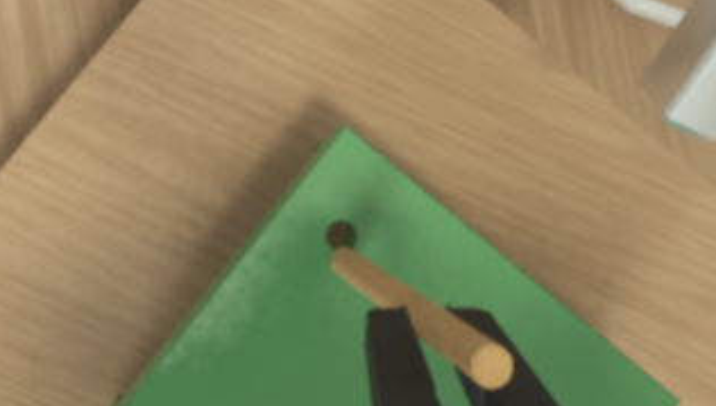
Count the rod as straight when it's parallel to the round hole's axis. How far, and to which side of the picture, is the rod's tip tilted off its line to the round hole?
2° to the left
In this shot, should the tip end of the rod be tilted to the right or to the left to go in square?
It should be tilted to the right.
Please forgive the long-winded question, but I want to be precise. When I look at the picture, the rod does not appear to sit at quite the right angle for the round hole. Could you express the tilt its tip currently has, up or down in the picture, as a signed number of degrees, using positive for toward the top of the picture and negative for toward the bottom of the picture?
+2°
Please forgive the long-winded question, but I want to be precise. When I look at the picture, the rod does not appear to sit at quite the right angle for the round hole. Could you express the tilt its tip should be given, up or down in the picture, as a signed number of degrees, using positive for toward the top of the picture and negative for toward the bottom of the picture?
-2°
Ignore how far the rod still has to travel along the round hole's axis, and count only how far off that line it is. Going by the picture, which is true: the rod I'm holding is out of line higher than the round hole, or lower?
lower
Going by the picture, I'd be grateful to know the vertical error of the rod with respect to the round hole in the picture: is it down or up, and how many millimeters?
Down, 4 mm
